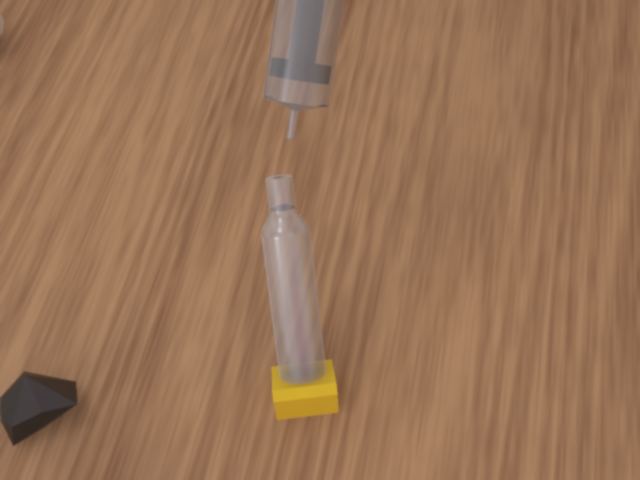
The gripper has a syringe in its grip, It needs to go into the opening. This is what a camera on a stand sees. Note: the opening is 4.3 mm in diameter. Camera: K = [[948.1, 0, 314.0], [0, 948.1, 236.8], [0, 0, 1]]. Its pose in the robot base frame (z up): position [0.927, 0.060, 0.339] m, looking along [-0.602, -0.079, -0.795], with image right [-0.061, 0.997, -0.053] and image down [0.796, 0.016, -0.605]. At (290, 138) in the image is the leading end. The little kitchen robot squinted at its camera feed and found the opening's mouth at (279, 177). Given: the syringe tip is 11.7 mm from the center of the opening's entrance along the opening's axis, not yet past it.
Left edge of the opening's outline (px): (272, 178)
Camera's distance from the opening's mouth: 32.6 cm
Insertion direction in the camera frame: [0.11, 0.96, 0.24]
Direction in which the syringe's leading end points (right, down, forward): [-0.15, 0.97, 0.20]
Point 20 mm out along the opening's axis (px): (272, 119)
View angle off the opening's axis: 80°
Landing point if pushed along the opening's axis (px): (294, 171)

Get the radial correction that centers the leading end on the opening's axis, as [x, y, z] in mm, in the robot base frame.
[7.1, -4.4, 5.0]

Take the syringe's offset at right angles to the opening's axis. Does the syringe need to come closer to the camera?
Yes.

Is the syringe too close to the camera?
No.

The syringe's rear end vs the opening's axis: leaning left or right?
Right

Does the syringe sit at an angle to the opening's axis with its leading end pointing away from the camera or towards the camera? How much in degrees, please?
Towards, 2°

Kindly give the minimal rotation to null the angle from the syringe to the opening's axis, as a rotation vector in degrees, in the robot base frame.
[11, 3, 9]
